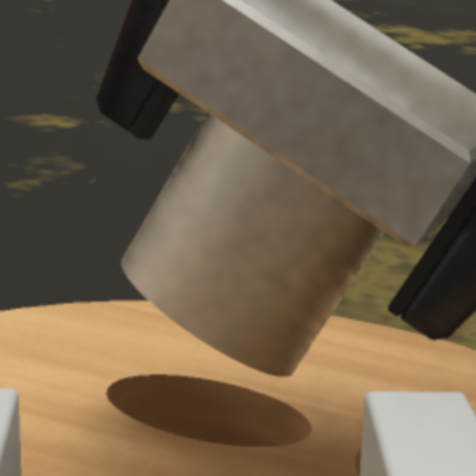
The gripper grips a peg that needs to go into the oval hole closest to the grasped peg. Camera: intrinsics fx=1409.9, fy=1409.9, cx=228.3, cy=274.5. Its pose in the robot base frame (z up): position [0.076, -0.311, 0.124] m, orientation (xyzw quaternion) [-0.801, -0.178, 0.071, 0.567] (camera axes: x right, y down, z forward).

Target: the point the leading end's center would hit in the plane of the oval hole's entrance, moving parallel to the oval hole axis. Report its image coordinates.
(198,408)
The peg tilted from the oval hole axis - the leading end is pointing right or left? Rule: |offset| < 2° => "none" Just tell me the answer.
left
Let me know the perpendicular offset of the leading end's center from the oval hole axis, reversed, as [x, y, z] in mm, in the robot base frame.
[1.2, 0.5, 0.0]
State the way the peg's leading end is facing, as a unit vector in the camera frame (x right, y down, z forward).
[-0.49, 0.80, 0.34]
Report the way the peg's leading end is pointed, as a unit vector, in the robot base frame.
[-0.40, -0.12, -0.91]
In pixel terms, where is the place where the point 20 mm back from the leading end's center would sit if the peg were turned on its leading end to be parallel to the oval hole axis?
(219,181)
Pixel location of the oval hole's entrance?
(207,409)
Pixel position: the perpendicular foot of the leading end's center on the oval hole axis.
(216,315)
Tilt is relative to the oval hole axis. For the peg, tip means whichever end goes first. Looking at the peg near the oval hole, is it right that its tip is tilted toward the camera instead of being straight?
No
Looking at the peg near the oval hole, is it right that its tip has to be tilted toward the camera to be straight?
Yes
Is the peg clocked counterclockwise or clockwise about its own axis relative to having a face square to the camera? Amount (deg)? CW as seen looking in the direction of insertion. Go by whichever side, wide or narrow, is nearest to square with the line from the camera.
10.0° clockwise
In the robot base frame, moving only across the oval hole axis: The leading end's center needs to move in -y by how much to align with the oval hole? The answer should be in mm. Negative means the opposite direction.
-0.5
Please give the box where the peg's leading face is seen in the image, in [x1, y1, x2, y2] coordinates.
[121, 255, 293, 377]
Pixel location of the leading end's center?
(207,315)
